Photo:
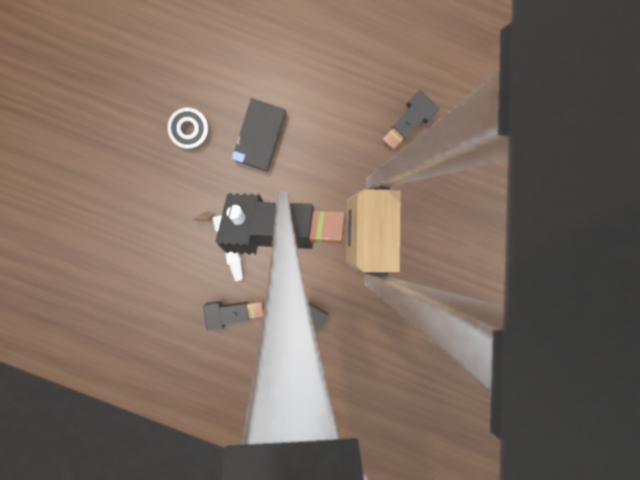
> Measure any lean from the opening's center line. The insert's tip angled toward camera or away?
toward
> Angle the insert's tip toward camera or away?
away
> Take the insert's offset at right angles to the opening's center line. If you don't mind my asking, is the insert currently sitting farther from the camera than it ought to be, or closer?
farther
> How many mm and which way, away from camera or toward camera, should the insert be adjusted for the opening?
5 mm toward the camera.
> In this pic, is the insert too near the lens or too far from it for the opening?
Too far
